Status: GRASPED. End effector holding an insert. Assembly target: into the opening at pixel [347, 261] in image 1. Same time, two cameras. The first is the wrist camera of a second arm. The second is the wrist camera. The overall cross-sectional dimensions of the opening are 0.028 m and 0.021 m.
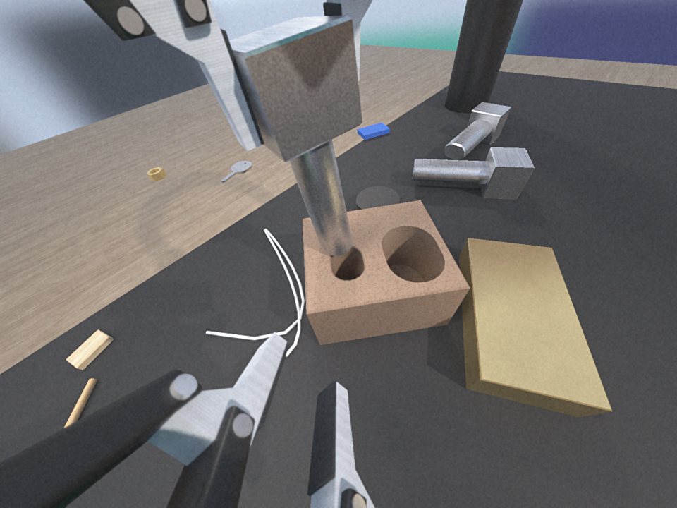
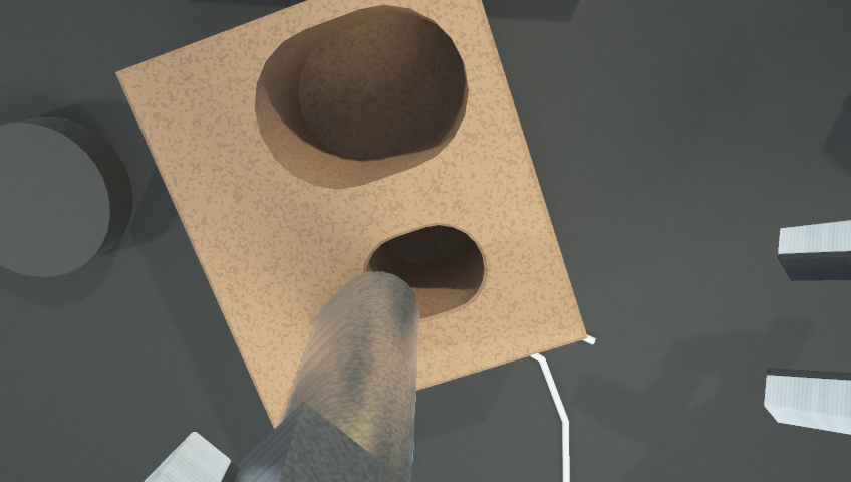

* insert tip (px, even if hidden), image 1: (336, 242)
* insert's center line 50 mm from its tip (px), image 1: (317, 179)
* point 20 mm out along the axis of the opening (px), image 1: (344, 240)
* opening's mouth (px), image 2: (424, 274)
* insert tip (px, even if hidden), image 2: (367, 317)
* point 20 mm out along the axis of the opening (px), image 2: (421, 304)
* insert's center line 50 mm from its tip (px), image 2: (342, 450)
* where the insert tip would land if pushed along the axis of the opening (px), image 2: (368, 314)
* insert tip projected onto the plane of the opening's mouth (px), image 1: (336, 244)
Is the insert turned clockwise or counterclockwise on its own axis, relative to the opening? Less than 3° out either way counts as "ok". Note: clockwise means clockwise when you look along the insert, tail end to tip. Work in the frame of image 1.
counterclockwise
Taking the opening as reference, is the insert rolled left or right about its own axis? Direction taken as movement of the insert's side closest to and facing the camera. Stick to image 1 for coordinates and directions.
right
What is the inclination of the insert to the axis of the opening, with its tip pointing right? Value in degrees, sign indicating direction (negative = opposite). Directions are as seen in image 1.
5
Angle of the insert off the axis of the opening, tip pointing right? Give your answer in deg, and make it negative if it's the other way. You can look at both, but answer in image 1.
5
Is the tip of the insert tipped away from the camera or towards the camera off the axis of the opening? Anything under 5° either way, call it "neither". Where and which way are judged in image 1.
neither
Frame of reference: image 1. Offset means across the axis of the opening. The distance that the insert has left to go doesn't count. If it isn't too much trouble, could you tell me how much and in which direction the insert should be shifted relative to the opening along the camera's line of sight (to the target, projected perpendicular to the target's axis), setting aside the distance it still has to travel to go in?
16 mm toward the camera
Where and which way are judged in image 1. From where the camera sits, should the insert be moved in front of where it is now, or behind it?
in front
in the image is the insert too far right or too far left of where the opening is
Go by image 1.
too far left
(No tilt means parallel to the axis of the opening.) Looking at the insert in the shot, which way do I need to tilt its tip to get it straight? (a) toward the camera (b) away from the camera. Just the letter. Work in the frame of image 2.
b
